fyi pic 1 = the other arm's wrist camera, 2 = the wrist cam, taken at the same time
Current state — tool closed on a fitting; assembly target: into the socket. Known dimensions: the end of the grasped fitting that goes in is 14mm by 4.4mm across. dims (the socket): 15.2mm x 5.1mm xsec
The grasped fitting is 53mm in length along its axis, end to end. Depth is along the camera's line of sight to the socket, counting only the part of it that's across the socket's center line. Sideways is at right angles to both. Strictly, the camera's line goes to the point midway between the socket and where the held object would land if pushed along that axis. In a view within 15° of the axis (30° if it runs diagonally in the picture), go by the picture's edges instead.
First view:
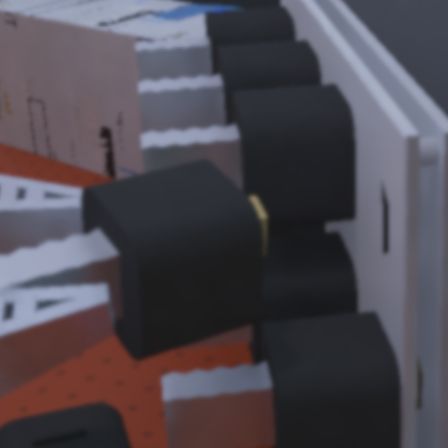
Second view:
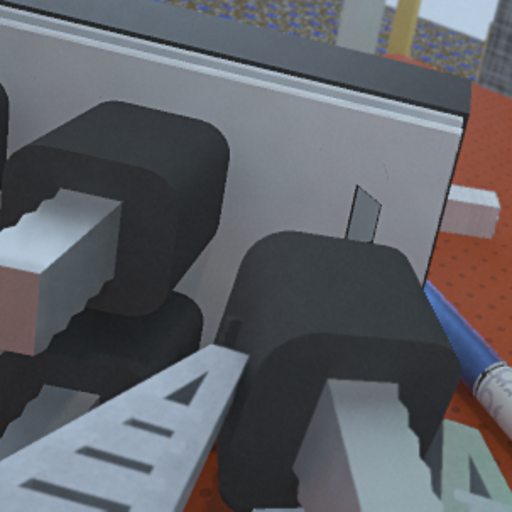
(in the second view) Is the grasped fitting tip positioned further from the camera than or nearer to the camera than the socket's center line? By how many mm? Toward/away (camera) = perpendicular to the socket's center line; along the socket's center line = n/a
2.1 mm further
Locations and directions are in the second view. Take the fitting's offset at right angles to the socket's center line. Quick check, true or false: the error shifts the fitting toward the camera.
False
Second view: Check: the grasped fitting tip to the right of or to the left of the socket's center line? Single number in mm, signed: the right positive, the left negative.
-4.8
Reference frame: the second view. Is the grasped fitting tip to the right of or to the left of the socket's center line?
left
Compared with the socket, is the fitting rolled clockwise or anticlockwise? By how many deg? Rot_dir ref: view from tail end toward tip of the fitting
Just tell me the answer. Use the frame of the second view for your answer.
8 deg clockwise
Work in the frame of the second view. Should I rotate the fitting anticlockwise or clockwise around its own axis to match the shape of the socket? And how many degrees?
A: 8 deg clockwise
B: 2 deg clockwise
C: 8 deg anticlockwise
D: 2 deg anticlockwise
C
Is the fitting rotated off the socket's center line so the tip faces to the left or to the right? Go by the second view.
left
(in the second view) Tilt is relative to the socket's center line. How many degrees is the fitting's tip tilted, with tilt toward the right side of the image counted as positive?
-22°
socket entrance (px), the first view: (385, 223)
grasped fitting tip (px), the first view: (261, 231)
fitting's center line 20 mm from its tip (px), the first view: (168, 257)
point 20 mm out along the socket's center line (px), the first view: (284, 233)
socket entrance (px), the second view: (362, 223)
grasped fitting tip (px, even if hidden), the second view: (308, 287)
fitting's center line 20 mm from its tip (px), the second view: (329, 366)
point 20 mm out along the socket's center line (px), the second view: (344, 275)
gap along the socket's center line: 23.9 mm
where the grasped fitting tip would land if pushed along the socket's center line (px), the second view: (336, 223)
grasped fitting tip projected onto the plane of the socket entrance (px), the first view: (379, 219)
